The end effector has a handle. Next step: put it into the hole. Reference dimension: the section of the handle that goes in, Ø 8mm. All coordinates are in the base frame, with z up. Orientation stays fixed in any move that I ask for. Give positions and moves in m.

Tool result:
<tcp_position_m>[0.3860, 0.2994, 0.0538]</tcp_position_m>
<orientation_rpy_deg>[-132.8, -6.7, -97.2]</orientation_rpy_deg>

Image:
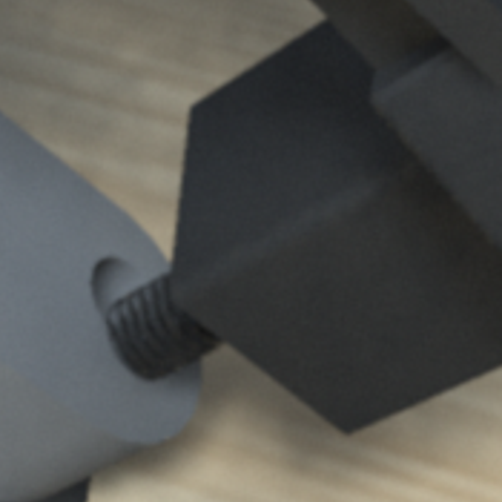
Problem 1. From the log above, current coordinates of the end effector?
[0.3860, 0.2994, 0.0538]
